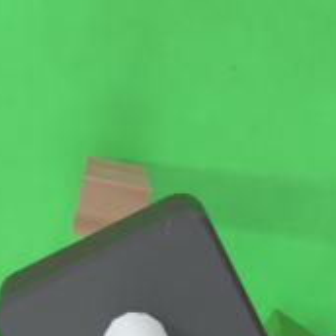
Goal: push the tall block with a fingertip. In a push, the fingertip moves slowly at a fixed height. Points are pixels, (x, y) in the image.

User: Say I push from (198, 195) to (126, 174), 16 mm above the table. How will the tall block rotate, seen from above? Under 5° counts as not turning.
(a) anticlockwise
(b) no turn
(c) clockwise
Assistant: a
